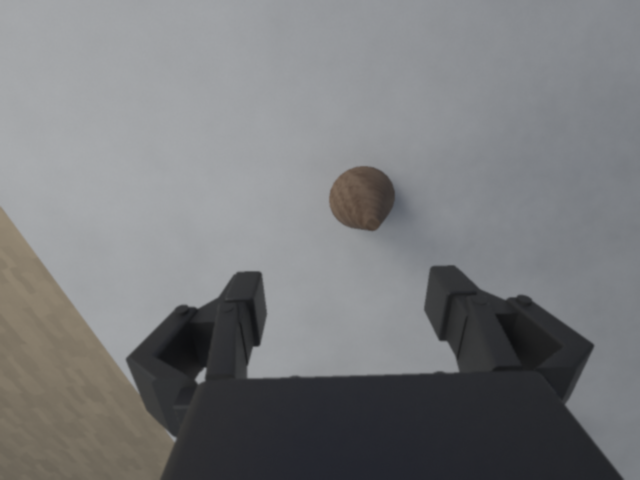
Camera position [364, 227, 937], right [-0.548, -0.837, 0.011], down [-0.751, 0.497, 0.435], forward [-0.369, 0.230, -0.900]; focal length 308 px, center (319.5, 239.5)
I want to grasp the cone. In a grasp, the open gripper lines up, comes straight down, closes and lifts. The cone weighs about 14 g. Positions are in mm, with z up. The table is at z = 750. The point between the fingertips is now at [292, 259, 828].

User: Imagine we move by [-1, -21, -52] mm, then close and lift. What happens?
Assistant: It's held firmly, and lifts cleanly.

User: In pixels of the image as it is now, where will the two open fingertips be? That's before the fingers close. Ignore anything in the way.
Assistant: [308, 223] and [430, 219]

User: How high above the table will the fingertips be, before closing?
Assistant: 26 mm

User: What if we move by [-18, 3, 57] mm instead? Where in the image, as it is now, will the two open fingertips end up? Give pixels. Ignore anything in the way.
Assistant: [264, 457] and [505, 451]

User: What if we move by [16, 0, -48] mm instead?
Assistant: [260, 221] and [385, 218]

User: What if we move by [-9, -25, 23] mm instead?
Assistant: [327, 317] and [522, 311]
